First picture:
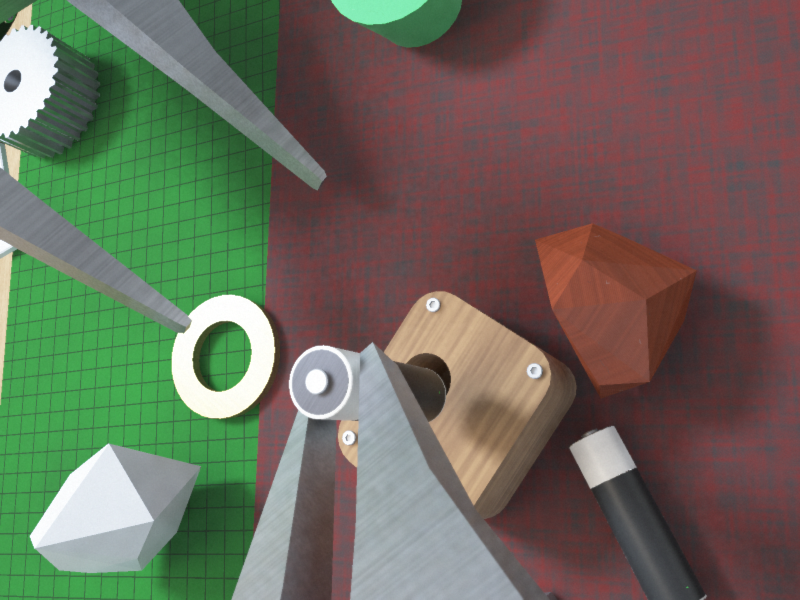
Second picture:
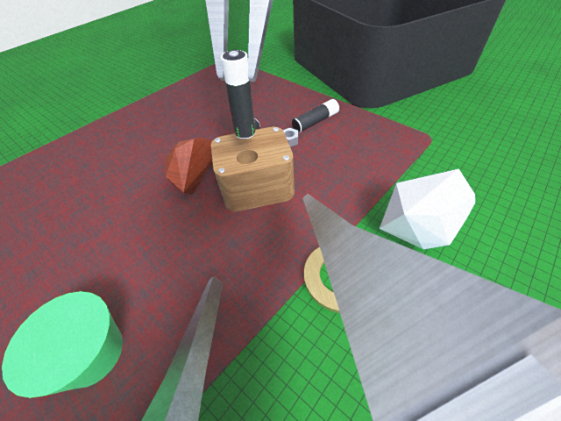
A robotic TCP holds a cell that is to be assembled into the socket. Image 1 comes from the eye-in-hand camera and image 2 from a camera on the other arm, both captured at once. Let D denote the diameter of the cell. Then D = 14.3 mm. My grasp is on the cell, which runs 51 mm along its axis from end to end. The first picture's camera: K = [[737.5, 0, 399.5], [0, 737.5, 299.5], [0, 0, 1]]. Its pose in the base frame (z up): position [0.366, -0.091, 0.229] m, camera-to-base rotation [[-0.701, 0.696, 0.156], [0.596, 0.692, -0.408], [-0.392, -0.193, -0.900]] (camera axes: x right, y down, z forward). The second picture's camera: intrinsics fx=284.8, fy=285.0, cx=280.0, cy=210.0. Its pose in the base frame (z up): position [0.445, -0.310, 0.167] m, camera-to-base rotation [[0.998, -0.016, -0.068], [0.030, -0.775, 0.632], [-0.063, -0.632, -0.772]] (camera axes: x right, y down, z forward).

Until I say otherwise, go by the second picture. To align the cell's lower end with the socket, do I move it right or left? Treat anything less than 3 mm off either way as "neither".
neither
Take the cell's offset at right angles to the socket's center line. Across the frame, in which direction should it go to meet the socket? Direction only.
left
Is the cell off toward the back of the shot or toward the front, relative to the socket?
Toward the back
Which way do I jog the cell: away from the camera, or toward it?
toward
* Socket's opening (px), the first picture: (425, 380)
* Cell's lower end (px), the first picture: (420, 395)
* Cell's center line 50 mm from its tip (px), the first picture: (319, 381)
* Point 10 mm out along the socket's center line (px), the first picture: (411, 376)
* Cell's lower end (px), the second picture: (245, 132)
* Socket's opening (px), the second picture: (247, 156)
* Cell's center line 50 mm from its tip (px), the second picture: (233, 55)
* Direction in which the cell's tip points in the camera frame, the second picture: [0.03, 0.63, 0.78]
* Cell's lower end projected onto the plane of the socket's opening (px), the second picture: (248, 150)
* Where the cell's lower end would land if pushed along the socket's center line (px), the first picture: (440, 399)
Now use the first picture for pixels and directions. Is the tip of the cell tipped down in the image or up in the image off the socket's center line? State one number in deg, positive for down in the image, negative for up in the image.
-2
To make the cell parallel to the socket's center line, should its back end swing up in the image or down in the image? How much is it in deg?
Up, 2°
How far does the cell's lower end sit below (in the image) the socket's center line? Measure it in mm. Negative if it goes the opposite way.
4.3
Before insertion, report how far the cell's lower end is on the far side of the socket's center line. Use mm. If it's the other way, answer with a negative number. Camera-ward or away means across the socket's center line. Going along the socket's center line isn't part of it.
-5.8
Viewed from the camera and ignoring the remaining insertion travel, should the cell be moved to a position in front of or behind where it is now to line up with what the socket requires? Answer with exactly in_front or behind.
behind
